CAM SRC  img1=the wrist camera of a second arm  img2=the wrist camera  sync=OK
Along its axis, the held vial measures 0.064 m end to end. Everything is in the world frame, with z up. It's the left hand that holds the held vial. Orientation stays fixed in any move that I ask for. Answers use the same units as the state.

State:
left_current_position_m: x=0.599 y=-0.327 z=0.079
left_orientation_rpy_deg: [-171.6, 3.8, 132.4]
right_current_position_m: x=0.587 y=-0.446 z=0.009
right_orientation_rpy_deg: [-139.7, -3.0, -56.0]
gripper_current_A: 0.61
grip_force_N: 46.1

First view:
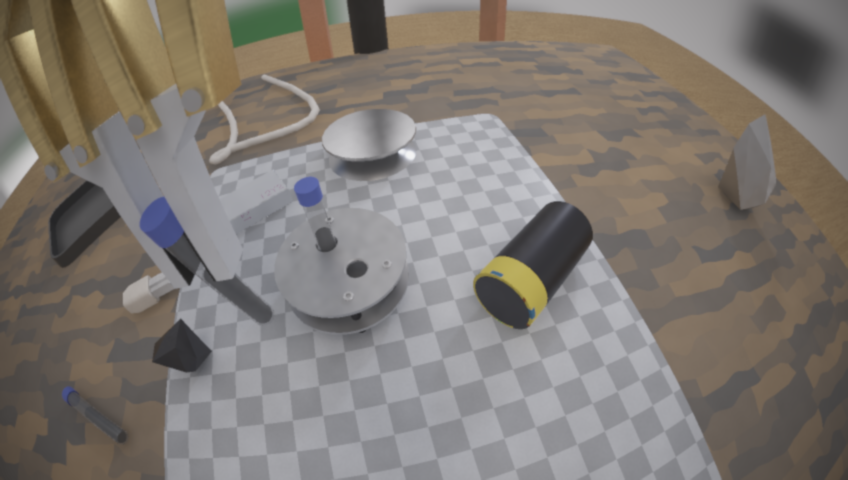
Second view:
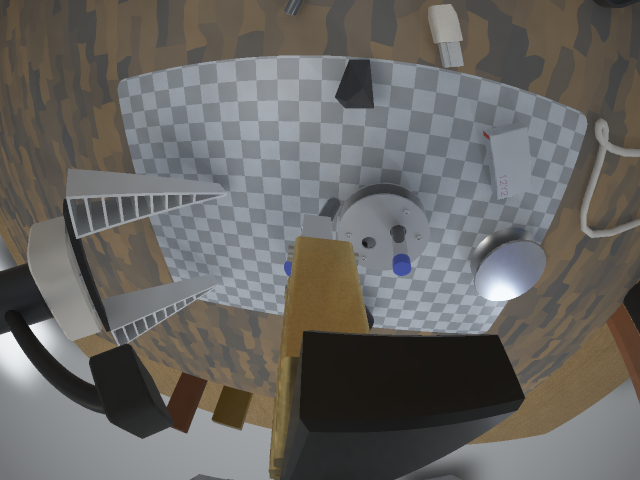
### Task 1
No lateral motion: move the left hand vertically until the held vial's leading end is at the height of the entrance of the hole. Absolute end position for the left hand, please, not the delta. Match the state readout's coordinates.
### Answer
x=0.599 y=-0.327 z=0.066
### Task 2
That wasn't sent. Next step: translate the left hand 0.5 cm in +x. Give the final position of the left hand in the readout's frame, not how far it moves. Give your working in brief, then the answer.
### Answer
Now at x=0.599 y=-0.327 z=0.079
Move by x=0.005 y=0.000 z=0.000
x: 0.599 + 0.005 = 0.604
y: -0.327 + 0.000 = -0.327
z: 0.079 + 0.000 = 0.079
=> x=0.604 y=-0.327 z=0.079
